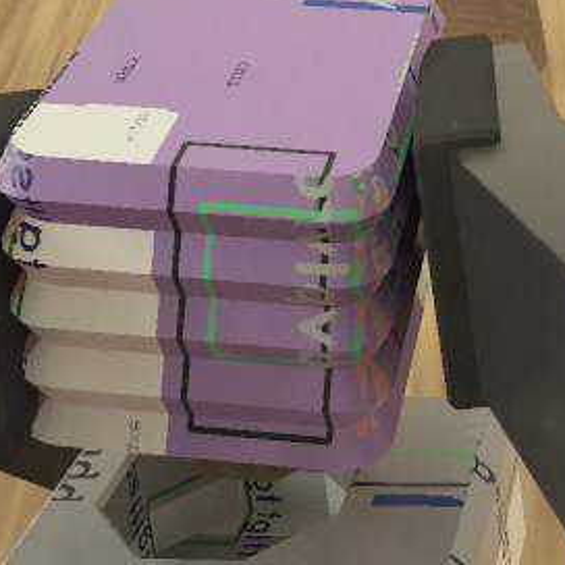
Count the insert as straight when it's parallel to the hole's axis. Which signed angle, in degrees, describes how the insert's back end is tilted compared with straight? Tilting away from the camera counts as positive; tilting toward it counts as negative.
-9.8°
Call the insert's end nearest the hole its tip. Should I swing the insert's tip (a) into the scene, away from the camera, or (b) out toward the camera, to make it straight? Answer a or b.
b
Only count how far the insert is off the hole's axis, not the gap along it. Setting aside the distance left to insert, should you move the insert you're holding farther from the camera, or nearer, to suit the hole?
Nearer
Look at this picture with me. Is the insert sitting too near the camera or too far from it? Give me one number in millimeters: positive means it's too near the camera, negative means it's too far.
-3 mm
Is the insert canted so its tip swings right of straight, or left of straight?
Left
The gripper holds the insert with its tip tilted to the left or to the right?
The tip is tilted to the left.
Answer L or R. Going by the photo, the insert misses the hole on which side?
R
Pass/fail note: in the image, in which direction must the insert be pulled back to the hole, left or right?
Left
